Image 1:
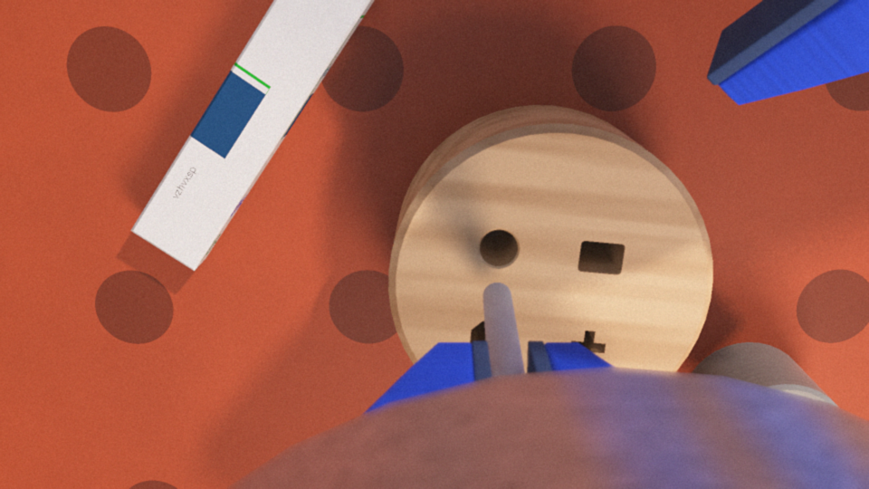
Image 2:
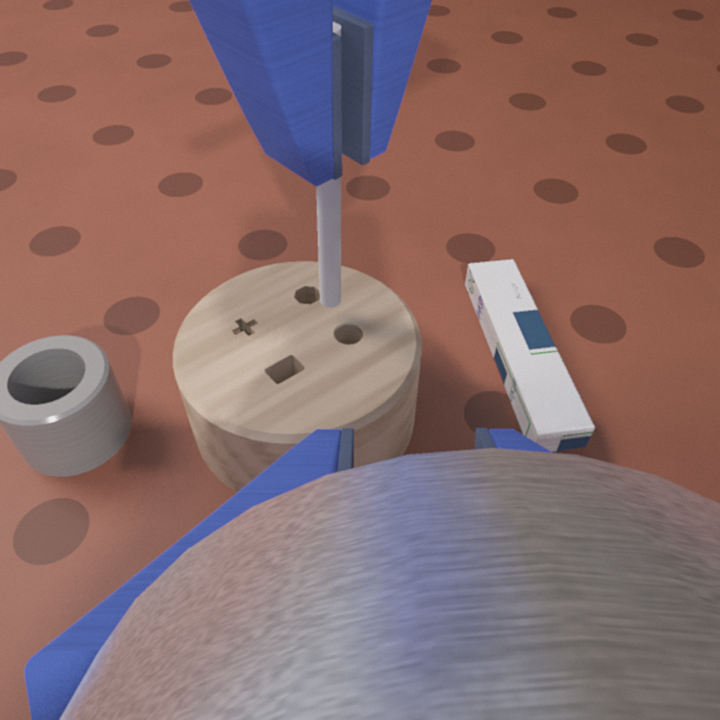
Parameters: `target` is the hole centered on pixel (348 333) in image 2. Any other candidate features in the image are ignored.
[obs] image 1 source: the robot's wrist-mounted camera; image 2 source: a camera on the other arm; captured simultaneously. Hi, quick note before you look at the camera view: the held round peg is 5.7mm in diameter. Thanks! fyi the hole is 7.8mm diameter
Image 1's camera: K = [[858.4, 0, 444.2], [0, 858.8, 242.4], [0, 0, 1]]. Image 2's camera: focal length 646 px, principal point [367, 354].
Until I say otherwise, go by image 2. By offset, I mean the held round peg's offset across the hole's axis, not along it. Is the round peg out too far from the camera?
Yes

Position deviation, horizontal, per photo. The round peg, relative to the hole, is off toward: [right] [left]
Left

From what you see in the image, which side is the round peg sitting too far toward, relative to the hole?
The left
